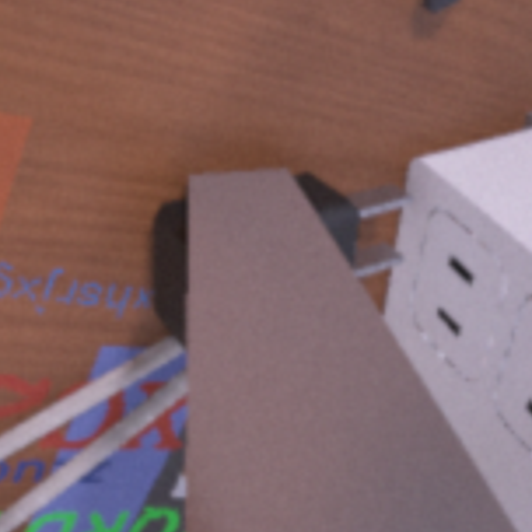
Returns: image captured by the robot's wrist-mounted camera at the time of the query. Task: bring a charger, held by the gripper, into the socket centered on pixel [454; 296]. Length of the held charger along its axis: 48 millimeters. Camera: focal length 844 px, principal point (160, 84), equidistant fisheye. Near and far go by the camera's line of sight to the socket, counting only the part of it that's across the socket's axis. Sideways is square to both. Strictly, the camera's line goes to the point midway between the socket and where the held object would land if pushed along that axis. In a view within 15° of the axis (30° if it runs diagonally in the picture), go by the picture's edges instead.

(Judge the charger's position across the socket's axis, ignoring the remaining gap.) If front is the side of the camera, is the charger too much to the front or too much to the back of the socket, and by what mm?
Too much to the back, 2.0 mm.
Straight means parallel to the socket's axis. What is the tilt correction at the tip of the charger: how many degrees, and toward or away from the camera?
6° toward the camera
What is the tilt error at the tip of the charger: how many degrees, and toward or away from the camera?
6° away from the camera
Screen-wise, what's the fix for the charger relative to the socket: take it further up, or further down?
Take it further down on the screen.
